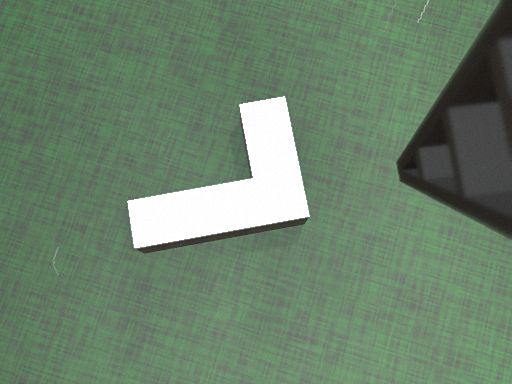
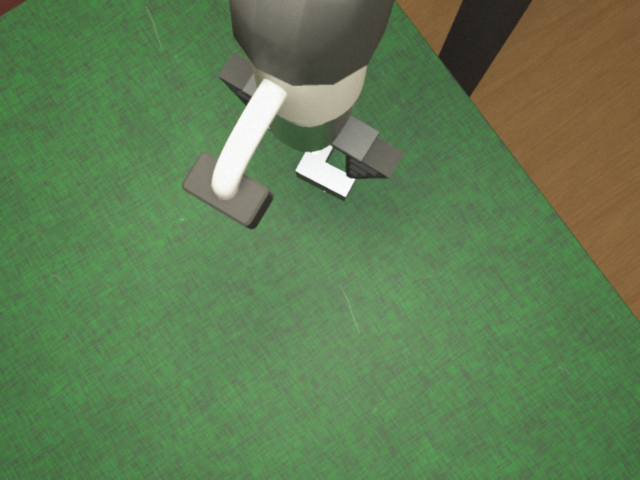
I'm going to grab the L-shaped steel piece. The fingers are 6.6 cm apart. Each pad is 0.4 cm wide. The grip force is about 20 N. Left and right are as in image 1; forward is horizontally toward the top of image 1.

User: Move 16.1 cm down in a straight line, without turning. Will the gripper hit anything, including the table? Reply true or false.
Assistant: true
